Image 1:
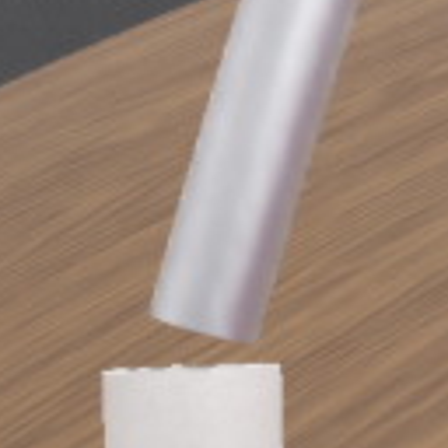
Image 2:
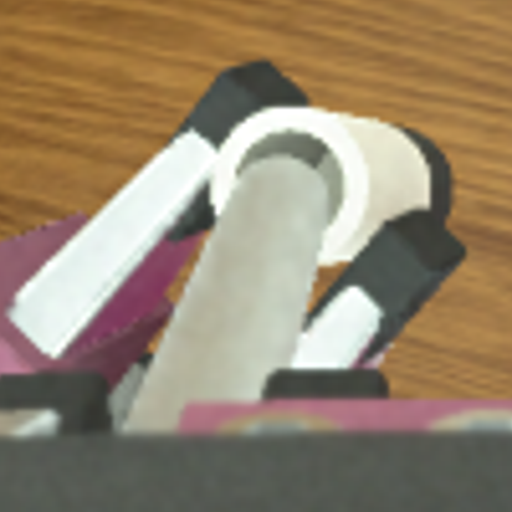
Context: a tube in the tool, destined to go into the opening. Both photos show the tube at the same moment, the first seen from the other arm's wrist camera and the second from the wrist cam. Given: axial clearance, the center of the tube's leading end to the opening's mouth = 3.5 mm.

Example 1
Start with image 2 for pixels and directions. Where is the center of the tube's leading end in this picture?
(279, 205)

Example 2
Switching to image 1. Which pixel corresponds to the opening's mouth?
(191, 367)

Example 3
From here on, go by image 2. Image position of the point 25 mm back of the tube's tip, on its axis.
(252, 281)

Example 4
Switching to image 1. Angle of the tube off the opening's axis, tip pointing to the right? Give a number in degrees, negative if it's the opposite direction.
-17

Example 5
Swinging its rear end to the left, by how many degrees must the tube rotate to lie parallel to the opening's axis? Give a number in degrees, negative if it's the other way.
17

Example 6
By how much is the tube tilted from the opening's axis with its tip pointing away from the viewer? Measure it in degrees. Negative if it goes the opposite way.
6

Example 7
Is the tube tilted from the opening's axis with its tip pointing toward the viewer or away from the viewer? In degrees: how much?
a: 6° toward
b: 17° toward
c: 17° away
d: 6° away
d

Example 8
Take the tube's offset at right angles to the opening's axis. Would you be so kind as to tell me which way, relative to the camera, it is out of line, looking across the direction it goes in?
Toward the camera

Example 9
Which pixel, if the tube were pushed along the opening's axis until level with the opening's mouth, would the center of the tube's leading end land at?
(204, 367)

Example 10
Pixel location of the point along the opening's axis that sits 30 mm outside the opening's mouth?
(187, 29)

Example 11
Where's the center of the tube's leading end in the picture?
(202, 327)

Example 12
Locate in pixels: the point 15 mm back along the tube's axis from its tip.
(251, 158)

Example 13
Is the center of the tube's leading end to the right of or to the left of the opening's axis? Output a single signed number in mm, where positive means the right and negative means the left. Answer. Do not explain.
1.1

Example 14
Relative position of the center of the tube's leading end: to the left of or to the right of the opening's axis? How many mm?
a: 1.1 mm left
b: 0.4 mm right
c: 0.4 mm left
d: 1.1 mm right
d

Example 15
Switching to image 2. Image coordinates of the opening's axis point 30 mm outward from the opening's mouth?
(190, 184)

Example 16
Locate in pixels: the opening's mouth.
(288, 187)

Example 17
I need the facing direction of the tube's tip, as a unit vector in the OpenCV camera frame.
[-0.06, -0.43, 0.90]

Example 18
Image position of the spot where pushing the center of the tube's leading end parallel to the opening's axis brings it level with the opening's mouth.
(289, 205)
